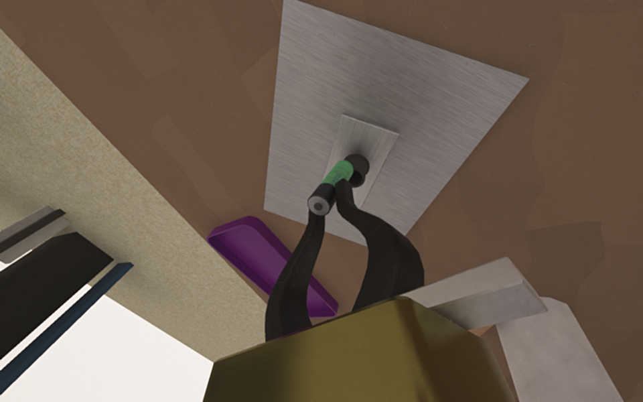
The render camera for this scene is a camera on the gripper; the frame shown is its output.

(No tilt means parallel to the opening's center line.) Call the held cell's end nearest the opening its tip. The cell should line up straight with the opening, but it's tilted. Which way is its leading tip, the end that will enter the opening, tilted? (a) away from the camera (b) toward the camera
a
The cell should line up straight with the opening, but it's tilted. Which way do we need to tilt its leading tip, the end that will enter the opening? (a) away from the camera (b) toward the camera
b
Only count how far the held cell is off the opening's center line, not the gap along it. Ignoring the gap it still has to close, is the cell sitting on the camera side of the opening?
Yes
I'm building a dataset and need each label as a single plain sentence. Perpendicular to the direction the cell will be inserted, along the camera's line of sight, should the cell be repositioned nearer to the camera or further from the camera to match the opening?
It should be repositioned further from the camera.
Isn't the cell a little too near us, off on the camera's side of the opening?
Yes
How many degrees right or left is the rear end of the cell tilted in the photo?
9° left.
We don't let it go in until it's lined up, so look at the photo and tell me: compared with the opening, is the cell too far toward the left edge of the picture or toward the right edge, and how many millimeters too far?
Toward the left edge, 8.1 mm
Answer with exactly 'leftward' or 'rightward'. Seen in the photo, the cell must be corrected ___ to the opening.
rightward
